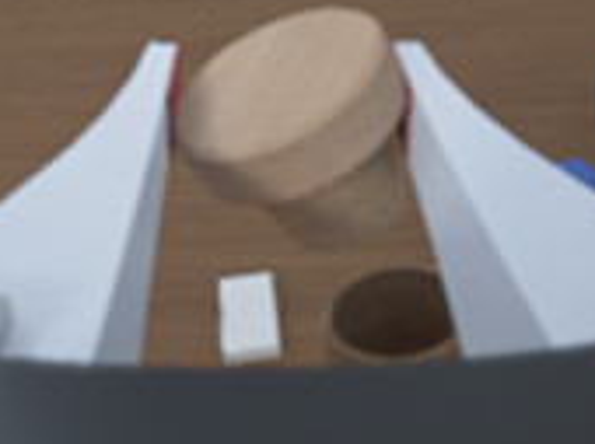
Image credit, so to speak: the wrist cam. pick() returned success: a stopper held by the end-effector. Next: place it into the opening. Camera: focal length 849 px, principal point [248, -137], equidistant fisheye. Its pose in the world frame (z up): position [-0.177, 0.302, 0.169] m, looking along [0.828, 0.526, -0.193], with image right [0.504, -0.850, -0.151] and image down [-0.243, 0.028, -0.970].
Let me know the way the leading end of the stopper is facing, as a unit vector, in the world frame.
[0.22, -0.22, -0.95]
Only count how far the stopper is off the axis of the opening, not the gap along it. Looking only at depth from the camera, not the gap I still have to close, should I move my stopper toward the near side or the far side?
Toward the far side.
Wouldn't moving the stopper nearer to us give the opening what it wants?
No
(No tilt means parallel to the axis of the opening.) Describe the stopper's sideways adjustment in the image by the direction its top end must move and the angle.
Right, 17°
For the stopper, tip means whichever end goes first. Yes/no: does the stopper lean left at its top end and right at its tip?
yes
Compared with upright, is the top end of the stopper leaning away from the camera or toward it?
toward
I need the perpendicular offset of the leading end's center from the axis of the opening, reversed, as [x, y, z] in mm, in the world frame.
[5.8, -4.7, 0.0]
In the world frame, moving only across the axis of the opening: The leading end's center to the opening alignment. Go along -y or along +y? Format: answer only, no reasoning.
-y
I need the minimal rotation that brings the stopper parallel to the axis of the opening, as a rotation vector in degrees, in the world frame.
[13, 13, 0]
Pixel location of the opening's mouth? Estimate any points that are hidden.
[398, 310]
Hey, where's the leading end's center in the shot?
[348, 207]
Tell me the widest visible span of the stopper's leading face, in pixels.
123 px
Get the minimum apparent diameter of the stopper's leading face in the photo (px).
74 px
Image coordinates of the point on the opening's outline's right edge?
[466, 300]
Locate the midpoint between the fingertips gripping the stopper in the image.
[284, 73]
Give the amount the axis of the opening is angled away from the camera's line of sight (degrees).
48 degrees
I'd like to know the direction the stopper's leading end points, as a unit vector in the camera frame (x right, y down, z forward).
[0.44, 0.86, 0.25]
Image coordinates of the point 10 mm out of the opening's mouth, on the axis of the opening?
[394, 271]
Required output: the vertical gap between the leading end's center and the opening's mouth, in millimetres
27.9 mm
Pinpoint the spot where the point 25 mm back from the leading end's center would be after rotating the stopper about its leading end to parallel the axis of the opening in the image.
[331, 78]
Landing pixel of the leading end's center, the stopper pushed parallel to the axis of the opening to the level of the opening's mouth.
[362, 325]
